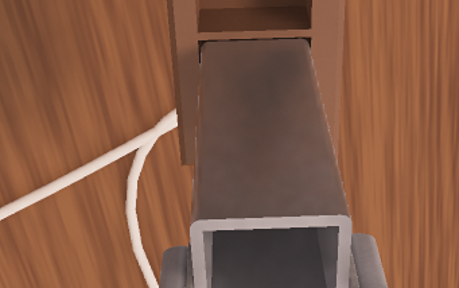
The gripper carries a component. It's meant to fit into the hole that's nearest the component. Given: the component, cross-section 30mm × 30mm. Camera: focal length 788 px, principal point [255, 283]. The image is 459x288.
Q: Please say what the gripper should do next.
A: It's lined up and straight, so push it straight in.

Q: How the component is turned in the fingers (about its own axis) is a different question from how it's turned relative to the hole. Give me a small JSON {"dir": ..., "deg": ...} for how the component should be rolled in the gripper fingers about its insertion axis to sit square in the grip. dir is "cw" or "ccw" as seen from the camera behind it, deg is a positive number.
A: {"dir": "ccw", "deg": 3}

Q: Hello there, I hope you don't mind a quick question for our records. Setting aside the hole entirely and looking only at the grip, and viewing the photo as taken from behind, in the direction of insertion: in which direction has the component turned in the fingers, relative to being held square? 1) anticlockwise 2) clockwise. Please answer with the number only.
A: 2
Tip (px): [256, 91]
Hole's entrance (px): [255, 92]
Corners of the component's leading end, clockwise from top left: [200, 41], [309, 38], [307, 137], [207, 140]
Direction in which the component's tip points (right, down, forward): [-0.03, -0.60, 0.80]

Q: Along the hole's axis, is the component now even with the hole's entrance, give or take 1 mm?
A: Yes
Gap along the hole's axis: 0.3 mm
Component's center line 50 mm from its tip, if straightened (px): [261, 177]
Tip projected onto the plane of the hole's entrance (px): [256, 91]
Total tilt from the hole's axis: 0 degrees
